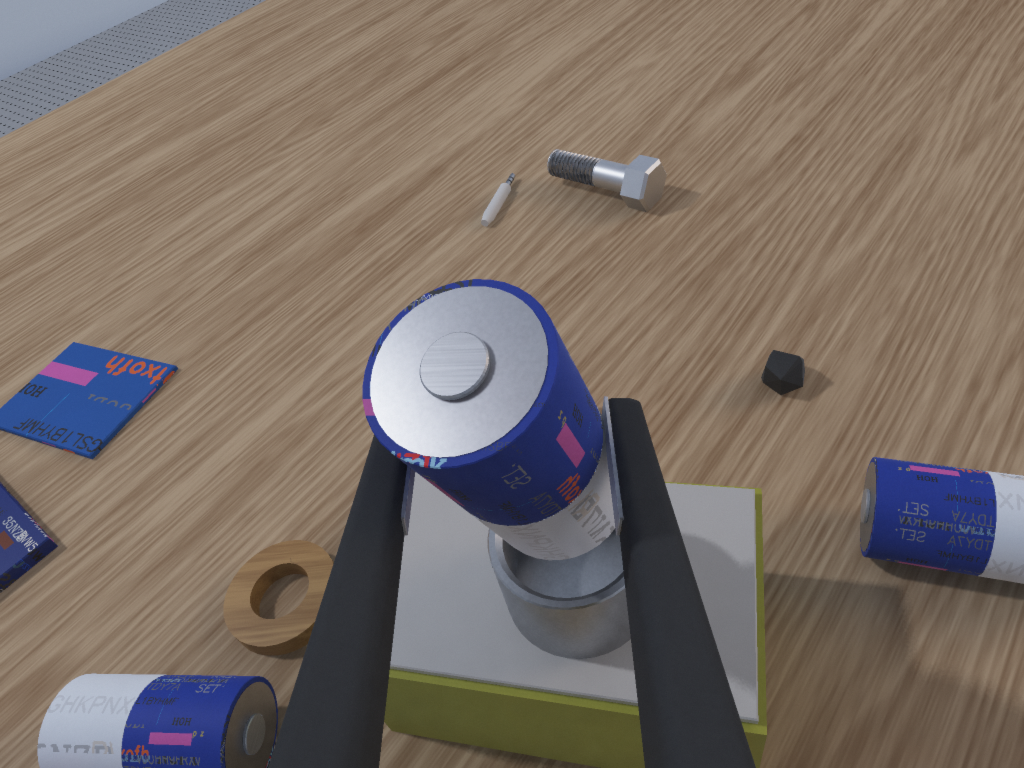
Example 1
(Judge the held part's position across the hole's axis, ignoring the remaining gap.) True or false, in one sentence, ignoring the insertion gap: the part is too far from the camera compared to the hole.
False, it is not too far from the camera.

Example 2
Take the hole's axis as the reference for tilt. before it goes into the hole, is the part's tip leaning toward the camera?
no

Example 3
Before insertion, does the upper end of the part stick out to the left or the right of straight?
left

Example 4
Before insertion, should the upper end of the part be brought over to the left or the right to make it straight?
right

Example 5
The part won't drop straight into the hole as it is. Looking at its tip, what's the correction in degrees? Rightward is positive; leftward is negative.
-10.8°
